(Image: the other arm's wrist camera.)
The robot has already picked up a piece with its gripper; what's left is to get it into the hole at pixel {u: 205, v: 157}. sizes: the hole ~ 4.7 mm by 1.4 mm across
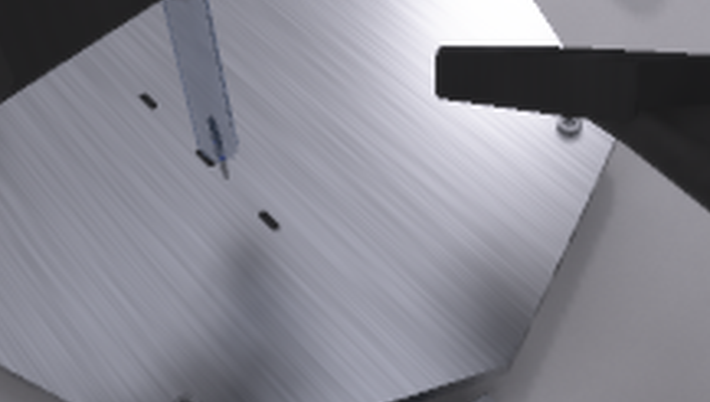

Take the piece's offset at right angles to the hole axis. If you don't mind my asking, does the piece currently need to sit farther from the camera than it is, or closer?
farther

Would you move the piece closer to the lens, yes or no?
No

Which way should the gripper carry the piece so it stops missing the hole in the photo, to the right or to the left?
It should carry it to the left.

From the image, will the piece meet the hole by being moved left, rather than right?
Yes
